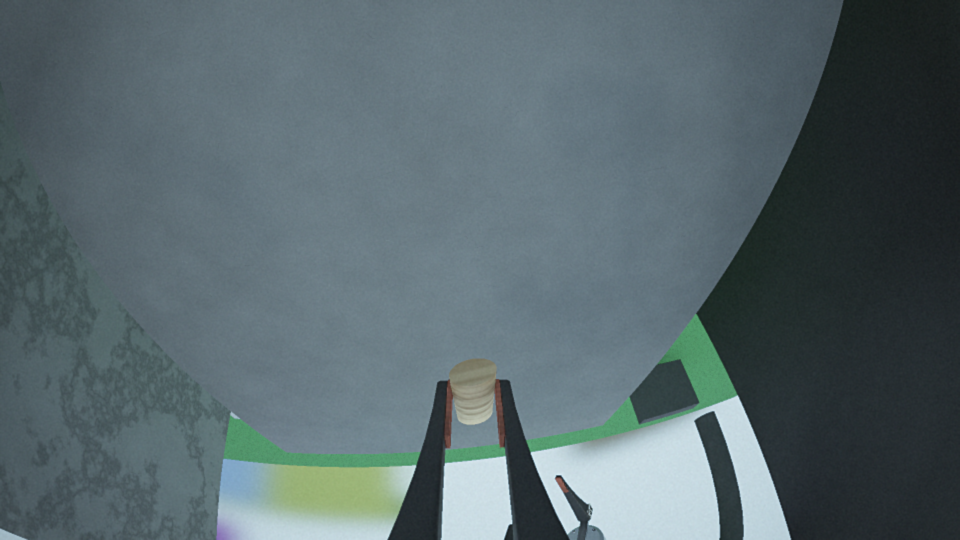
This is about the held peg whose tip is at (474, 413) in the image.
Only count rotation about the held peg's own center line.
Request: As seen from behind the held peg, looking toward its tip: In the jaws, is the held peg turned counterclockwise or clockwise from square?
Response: Counterclockwise
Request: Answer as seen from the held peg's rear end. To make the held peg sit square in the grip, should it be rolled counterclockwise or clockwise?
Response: Clockwise
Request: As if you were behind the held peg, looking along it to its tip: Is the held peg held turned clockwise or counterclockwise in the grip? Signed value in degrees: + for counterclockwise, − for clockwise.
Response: 13
